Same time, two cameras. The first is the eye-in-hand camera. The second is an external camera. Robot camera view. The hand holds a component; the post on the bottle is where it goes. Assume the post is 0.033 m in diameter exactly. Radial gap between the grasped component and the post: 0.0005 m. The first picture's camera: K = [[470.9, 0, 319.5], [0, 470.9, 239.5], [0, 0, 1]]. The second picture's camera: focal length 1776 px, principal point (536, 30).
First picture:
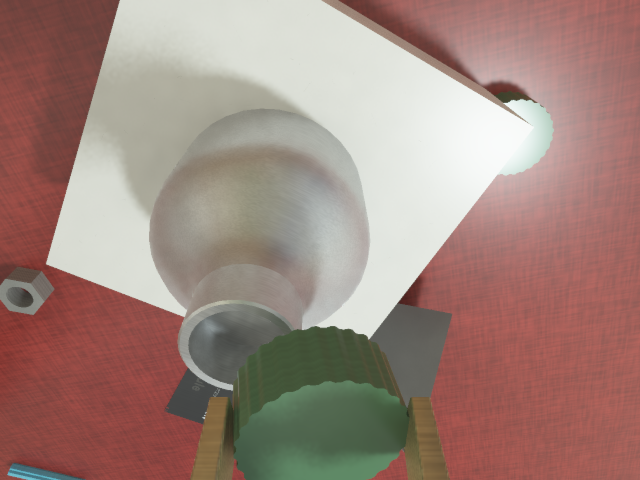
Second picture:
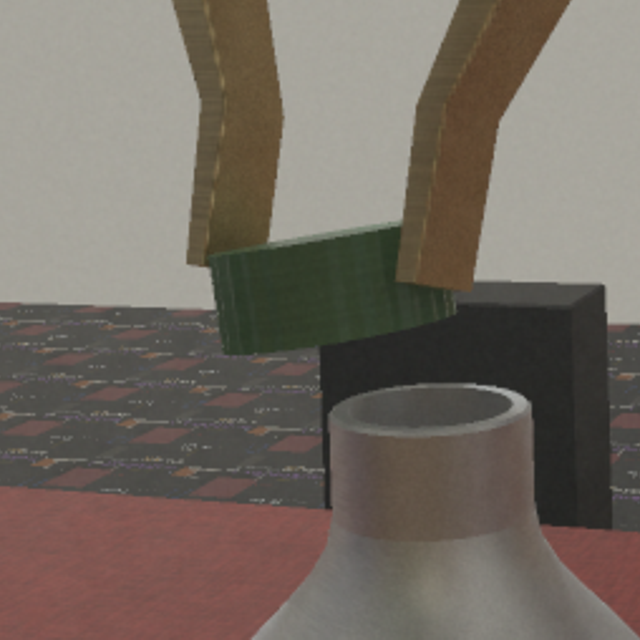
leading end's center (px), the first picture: (313, 386)
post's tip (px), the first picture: (239, 350)
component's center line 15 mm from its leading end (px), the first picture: (323, 438)
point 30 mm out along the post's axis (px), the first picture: (218, 450)
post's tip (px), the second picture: (430, 406)
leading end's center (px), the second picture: (340, 332)
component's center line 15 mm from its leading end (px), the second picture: (326, 244)
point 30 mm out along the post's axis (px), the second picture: (424, 223)
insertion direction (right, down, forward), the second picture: [0.03, 1.00, 0.03]
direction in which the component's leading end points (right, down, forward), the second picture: [0.16, 0.98, -0.07]
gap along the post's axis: 10 mm
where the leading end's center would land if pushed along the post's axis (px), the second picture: (342, 391)
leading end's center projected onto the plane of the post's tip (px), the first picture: (313, 357)
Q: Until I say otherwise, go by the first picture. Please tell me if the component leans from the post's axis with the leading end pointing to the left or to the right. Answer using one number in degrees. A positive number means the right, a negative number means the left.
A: -10
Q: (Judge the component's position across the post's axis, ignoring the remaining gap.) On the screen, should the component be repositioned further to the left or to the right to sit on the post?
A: It should be repositioned further to the left.
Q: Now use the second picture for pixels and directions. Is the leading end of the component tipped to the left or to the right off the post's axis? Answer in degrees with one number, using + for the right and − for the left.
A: +7
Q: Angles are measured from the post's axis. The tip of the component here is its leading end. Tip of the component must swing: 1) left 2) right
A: 1
